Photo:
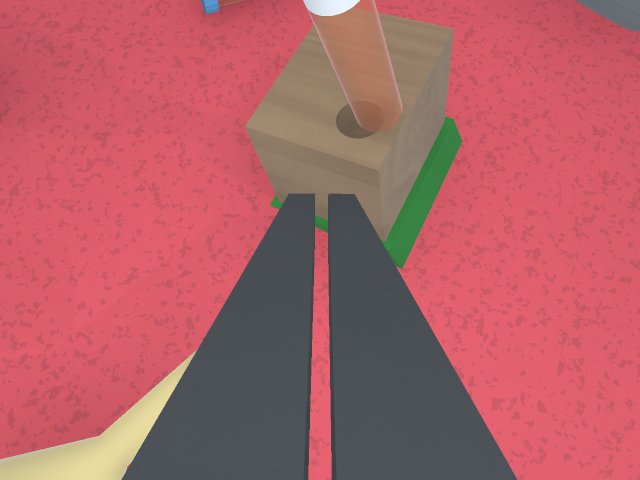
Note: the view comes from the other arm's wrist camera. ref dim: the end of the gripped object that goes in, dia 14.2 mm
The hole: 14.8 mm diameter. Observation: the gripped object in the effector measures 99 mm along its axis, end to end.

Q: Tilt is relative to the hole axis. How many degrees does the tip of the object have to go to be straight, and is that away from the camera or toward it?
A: 8°, toward the camera
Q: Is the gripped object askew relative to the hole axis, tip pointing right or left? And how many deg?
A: 9° right
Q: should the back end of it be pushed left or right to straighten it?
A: right
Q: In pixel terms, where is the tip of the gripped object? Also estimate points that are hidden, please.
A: (379, 112)
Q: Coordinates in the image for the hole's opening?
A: (359, 119)
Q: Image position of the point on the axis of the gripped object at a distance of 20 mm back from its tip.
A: (364, 71)
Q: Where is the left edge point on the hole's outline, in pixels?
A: (335, 122)
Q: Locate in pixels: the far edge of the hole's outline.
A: (358, 100)
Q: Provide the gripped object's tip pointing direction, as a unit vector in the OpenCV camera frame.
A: [0.30, 0.30, 0.91]
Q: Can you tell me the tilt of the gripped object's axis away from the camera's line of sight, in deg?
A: 34
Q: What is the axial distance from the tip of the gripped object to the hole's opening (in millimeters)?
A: 1.4
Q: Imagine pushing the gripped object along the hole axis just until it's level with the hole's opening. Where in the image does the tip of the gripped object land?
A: (379, 115)
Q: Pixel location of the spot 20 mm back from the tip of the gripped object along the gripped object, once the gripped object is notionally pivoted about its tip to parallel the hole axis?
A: (375, 61)
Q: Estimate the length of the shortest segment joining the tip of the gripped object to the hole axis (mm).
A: 6.1
